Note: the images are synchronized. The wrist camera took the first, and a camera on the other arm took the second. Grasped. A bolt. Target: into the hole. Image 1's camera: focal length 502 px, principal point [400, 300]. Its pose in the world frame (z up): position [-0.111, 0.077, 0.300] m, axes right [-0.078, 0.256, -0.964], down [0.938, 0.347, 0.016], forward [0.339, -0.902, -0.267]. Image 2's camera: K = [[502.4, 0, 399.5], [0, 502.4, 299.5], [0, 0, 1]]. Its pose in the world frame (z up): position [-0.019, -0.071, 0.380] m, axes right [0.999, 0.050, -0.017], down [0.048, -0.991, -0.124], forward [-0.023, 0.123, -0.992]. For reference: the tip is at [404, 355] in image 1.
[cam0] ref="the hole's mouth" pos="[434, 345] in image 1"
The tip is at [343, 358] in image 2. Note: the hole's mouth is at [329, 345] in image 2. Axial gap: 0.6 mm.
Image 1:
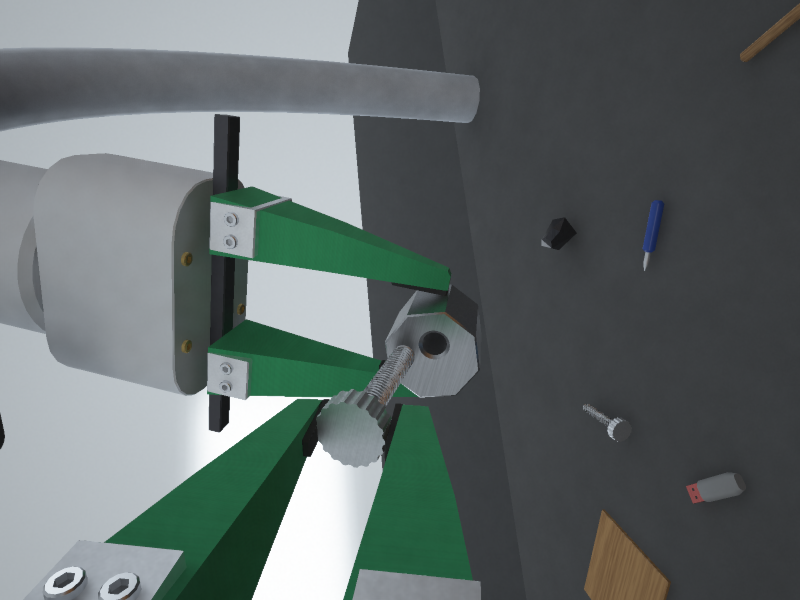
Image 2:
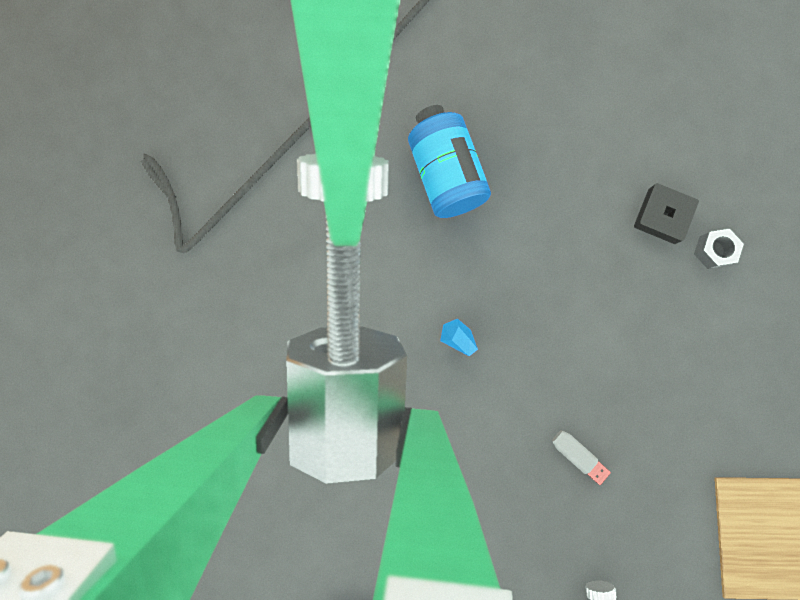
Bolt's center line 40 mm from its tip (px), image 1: [361, 417]
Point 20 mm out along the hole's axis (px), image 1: [427, 372]
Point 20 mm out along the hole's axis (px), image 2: [329, 273]
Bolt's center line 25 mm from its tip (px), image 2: [343, 266]
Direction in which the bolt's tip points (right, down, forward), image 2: [-0.05, 0.91, 0.42]
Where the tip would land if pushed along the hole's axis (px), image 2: [343, 361]
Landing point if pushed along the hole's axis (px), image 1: [404, 354]
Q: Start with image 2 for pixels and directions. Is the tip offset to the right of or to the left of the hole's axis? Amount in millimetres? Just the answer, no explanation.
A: Right, 3.5 mm
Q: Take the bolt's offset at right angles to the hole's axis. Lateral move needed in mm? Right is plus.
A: -3.5 mm
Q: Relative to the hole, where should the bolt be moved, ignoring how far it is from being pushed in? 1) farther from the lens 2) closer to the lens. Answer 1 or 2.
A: 1
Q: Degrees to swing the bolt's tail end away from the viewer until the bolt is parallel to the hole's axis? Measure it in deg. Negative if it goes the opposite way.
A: +7
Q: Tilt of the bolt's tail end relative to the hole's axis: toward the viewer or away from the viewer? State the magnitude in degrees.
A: Toward, 7 degrees
